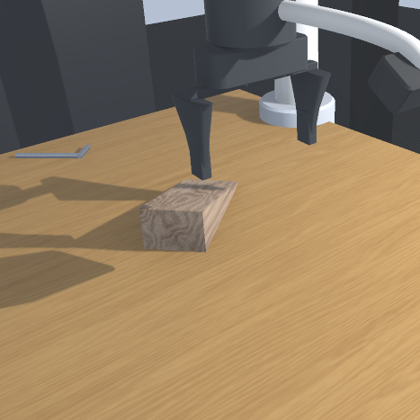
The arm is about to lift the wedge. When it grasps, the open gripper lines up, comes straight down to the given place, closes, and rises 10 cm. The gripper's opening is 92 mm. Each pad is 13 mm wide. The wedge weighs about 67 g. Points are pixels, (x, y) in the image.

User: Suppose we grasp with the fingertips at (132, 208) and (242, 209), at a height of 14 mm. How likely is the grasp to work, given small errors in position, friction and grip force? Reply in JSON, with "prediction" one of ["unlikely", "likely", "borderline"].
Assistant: {"prediction": "likely"}
